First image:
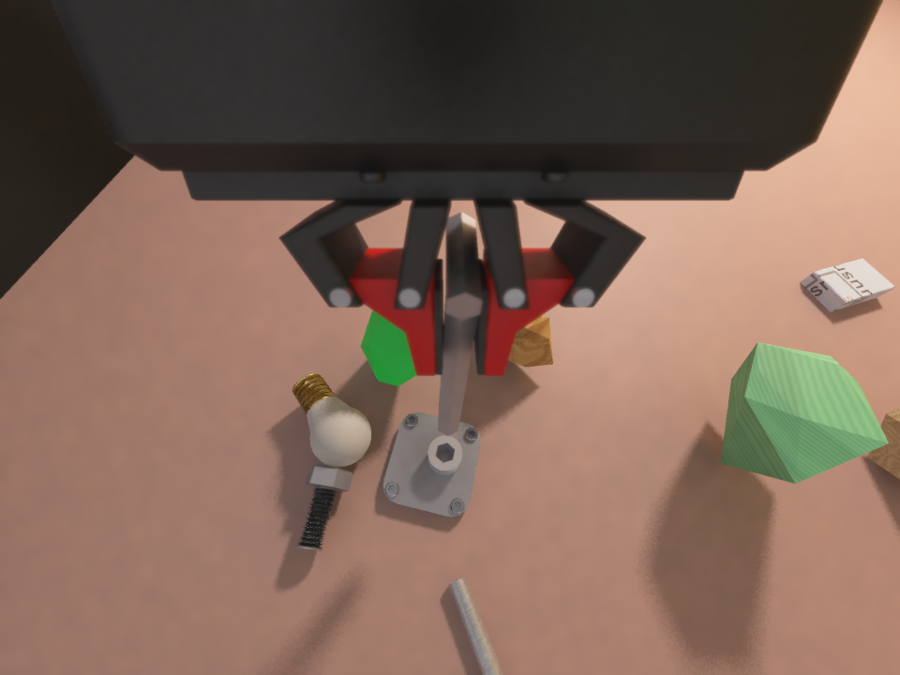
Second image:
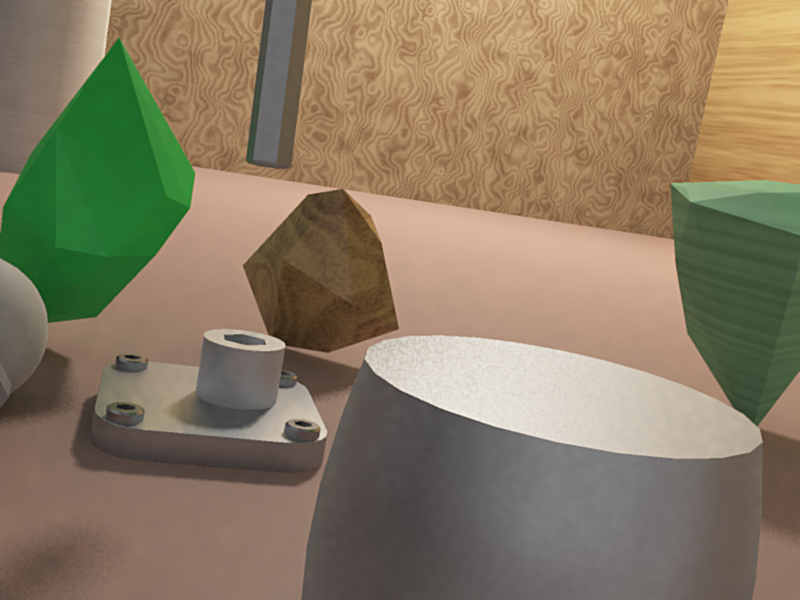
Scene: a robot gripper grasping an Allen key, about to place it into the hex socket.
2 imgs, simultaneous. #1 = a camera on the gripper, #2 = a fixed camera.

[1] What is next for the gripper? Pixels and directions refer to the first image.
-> Swing the Allen key's tail end 8° down in the image, pivoting on its lower end. Twist it 13° clockwise, as seen from its tail end. Shift the Allen key 3 mm down in the image. Then push it straight in.
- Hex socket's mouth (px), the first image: (445, 452)
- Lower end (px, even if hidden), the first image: (447, 425)
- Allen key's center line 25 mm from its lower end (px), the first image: (451, 395)
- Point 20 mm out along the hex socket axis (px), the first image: (446, 442)
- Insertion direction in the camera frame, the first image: [-0.03, 0.50, 0.87]
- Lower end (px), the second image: (268, 166)
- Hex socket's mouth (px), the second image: (244, 339)
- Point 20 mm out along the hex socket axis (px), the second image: (259, 242)
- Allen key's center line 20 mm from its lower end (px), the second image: (280, 66)
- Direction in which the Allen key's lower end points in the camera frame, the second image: [-0.13, 0.99, 0.03]
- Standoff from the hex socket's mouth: 35 mm
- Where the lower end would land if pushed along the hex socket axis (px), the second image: (242, 336)
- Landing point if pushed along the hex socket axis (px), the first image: (446, 446)

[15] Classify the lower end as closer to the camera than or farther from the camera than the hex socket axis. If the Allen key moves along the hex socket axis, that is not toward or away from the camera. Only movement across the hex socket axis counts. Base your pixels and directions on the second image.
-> Farther

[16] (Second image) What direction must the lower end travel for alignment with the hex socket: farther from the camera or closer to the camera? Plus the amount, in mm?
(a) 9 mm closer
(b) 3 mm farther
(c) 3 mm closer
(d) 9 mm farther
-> c
